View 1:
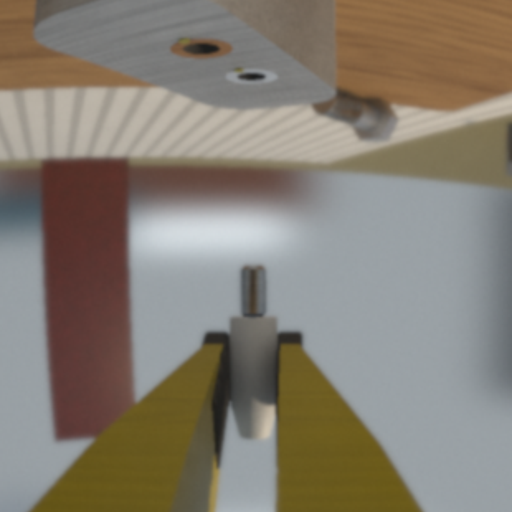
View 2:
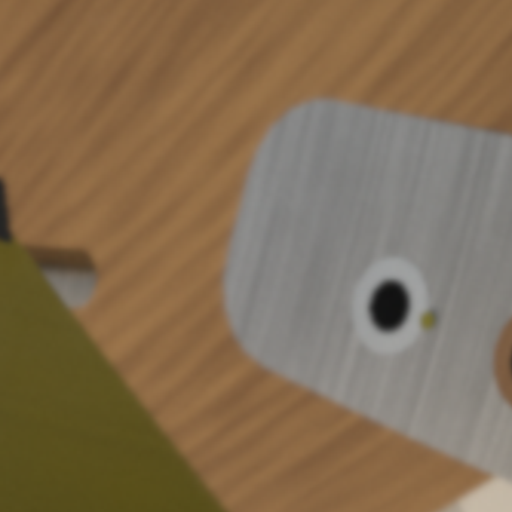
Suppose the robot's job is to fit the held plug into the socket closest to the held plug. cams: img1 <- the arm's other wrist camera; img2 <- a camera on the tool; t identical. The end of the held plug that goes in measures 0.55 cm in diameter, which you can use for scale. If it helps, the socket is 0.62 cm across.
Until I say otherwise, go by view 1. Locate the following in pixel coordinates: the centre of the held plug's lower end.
(253, 265)
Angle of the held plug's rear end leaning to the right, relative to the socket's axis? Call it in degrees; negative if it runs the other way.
0
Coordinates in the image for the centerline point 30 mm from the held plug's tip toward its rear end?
(254, 404)
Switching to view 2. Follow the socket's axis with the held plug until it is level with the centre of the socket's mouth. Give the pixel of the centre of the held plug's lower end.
(378, 295)
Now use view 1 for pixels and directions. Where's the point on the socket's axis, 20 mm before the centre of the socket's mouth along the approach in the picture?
(251, 167)
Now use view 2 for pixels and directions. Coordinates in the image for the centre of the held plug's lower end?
(84, 278)
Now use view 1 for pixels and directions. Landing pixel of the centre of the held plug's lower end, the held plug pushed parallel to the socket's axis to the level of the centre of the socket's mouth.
(253, 79)
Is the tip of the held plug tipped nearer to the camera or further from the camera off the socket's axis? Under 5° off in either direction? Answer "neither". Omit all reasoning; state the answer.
neither
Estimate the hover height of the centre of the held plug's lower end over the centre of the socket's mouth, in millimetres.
40.6 mm
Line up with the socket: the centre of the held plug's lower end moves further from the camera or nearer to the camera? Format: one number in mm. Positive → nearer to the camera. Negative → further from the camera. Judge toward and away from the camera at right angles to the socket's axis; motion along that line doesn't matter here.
2.1
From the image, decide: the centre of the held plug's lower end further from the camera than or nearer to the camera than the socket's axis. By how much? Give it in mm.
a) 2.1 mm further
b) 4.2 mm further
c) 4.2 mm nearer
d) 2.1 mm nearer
a
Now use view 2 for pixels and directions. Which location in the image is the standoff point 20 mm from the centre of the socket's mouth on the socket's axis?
(261, 302)
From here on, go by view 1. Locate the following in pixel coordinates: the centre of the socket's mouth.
(251, 76)
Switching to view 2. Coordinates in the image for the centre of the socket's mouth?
(389, 305)
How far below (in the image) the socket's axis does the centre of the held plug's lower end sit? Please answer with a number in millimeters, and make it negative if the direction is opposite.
-1.1
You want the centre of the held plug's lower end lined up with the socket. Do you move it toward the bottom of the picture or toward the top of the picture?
Down
